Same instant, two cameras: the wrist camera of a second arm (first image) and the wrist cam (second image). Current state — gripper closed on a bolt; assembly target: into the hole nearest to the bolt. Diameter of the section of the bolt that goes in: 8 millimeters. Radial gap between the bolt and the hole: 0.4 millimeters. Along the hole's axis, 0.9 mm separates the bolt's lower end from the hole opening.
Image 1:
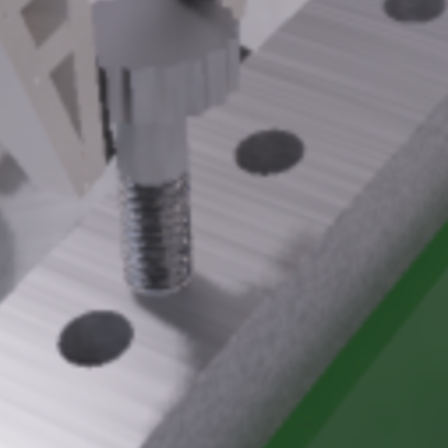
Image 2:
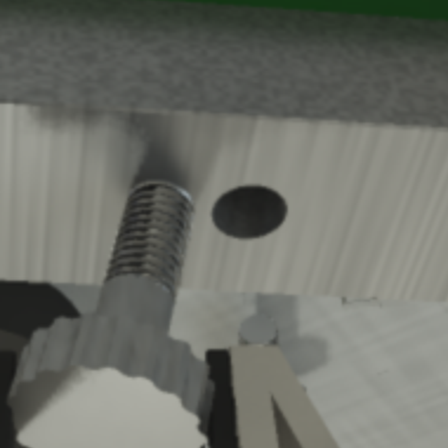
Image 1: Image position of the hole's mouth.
(95, 338)
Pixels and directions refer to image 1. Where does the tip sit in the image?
(158, 277)
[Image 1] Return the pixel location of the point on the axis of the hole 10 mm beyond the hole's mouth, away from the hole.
(78, 274)
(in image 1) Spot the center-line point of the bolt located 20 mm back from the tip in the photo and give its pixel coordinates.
(150, 121)
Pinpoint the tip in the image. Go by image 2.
(161, 204)
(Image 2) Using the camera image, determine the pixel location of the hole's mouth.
(249, 212)
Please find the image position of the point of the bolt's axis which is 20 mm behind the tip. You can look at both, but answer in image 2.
(127, 340)
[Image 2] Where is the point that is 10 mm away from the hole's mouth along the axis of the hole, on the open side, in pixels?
(257, 277)
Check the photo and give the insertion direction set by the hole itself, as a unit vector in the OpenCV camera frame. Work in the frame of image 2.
[-0.02, -0.71, 0.70]
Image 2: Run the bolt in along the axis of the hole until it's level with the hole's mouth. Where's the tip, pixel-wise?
(161, 198)
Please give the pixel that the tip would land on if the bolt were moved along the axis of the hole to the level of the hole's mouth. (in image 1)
(159, 282)
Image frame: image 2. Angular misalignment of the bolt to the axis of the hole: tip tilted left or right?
Right
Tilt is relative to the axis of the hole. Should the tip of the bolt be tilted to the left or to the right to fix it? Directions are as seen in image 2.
The tip should be tilted to the left.
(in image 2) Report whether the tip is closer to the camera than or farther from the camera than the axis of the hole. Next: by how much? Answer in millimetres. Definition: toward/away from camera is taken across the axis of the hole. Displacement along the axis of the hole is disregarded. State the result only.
3.5 mm closer
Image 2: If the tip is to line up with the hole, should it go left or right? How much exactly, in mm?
9.8 mm right
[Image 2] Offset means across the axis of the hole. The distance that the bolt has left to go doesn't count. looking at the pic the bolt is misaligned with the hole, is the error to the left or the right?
to the left
